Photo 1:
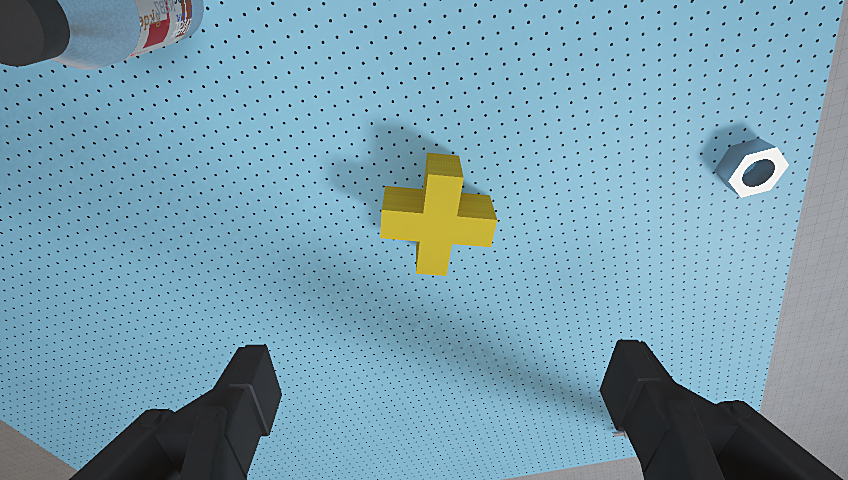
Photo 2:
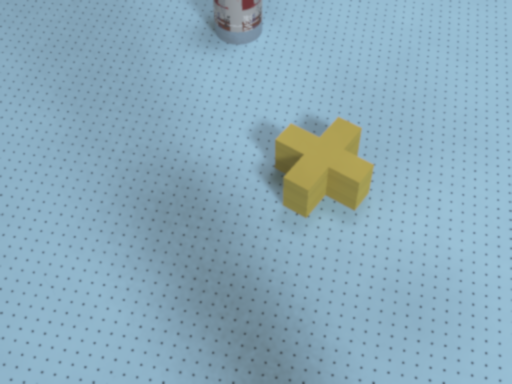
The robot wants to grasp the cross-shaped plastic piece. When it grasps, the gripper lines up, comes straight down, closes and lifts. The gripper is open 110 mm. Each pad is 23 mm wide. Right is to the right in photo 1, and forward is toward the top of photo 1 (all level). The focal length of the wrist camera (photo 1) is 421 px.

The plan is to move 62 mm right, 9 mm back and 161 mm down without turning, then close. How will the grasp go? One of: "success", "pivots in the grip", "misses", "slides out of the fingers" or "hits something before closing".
hits something before closing
